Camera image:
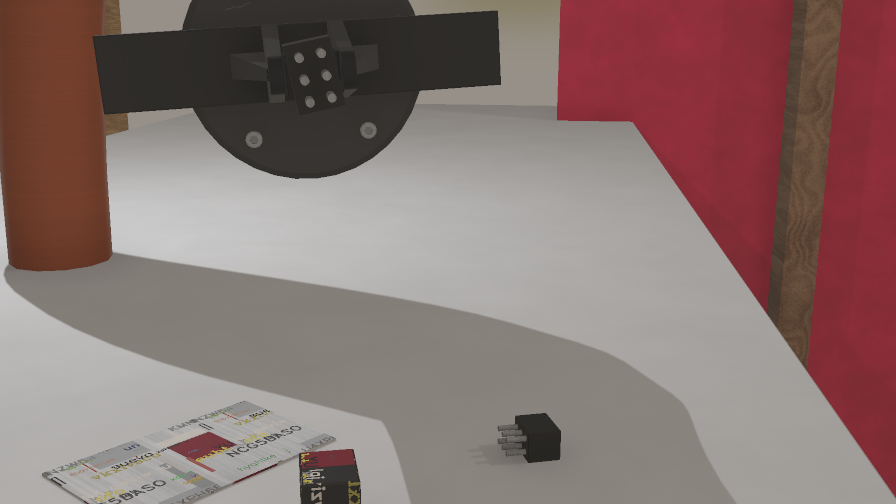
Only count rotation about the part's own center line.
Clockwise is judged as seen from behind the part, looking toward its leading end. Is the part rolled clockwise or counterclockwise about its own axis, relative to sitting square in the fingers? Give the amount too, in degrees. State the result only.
clockwise, 9°

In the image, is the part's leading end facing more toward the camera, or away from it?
toward

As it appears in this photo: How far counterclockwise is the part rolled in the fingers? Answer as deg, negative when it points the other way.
+9
